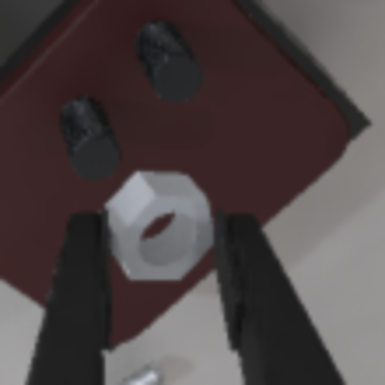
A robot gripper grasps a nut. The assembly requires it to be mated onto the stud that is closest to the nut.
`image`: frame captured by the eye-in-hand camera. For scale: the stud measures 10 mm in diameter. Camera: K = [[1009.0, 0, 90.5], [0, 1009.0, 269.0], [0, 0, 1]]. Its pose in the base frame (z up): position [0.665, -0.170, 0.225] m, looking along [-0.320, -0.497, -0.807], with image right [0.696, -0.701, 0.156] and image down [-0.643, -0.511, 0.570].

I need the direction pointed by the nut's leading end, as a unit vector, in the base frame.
[-0.13, 0.13, -0.98]

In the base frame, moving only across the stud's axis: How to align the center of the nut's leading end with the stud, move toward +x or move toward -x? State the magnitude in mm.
-x, 5 mm

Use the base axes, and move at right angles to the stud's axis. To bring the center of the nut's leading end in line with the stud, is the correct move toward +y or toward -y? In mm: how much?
+y, 2 mm

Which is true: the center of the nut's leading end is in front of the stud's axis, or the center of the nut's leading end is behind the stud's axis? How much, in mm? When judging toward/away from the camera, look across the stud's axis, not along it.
in front, 1 mm

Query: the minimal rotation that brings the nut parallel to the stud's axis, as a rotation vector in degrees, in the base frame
[-8, -7, 0]

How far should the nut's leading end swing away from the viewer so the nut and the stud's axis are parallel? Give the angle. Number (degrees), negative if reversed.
3.5

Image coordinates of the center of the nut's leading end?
(148, 213)

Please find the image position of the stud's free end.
(96, 159)

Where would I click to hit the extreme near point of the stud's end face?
(88, 138)

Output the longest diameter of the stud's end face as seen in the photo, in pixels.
50 px

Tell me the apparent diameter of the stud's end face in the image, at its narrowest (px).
43 px

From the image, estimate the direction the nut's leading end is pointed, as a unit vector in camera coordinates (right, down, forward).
[-0.33, -0.55, 0.77]

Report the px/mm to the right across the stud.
5.2

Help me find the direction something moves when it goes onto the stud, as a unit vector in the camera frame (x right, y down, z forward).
[-0.16, -0.57, 0.81]

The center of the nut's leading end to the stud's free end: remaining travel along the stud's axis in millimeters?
24 mm

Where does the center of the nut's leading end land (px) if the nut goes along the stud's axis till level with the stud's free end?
(123, 147)

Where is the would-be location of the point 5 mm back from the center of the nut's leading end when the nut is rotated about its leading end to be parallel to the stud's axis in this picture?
(154, 229)

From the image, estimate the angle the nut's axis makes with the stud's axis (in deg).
10.5 degrees
